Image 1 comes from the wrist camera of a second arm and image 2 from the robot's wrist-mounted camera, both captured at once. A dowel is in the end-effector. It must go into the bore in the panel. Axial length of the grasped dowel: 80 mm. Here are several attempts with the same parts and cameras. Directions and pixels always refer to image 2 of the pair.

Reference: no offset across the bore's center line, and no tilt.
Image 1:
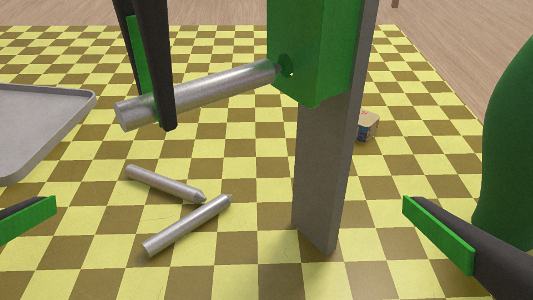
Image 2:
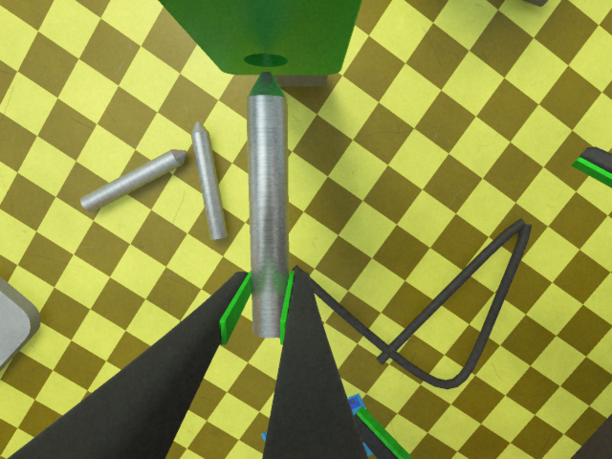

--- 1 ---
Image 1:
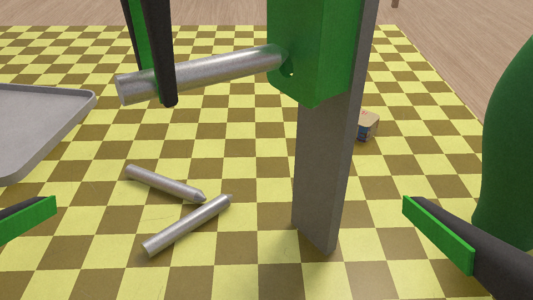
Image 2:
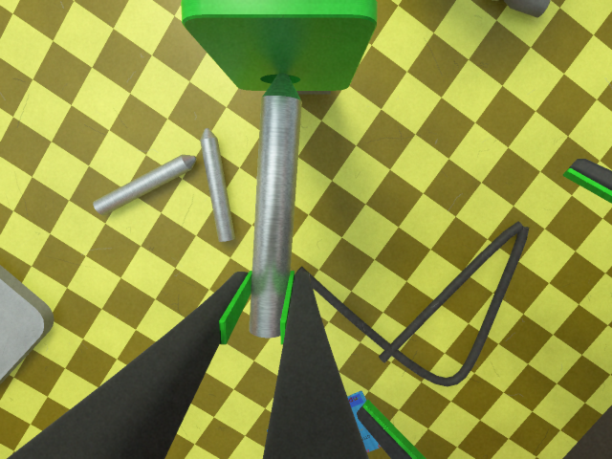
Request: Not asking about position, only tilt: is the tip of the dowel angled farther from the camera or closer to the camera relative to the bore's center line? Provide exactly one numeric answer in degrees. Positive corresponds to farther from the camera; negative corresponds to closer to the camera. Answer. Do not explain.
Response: +1
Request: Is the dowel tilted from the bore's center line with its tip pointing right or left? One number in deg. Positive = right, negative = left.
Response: +4
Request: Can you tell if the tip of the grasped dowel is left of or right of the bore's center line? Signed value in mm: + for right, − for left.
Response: +0.9
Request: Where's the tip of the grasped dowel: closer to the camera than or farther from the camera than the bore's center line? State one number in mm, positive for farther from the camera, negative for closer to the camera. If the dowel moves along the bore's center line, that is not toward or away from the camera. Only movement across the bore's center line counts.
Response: -7.0
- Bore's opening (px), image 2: (280, 79)
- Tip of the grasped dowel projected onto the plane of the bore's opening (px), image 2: (283, 73)

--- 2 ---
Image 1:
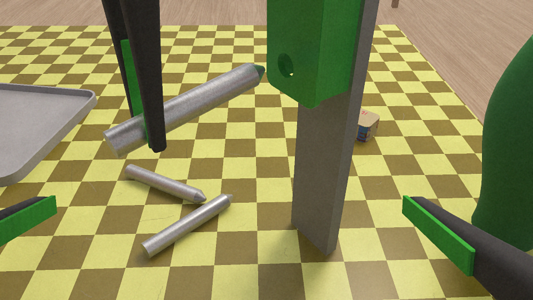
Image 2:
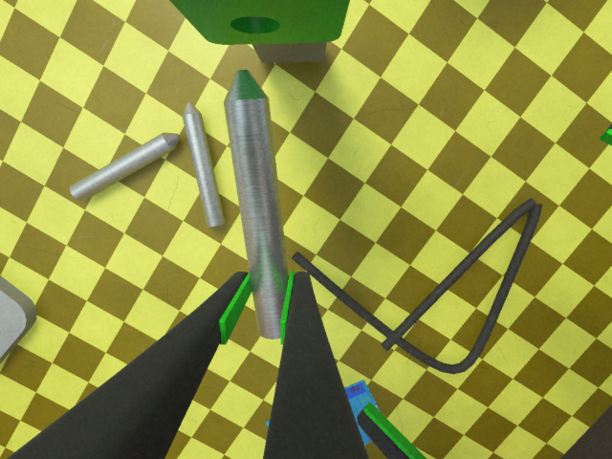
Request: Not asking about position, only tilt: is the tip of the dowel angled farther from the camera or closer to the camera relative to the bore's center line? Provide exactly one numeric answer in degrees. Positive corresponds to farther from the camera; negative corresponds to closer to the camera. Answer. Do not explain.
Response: -7
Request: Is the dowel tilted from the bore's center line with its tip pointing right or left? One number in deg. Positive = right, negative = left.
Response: -4
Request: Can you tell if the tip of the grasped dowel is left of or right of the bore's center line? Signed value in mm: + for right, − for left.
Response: -4.0
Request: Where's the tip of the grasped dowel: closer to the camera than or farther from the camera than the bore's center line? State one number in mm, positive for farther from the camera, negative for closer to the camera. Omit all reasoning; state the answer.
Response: +0.9
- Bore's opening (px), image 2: (255, 25)
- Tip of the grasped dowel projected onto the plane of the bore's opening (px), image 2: (239, 26)
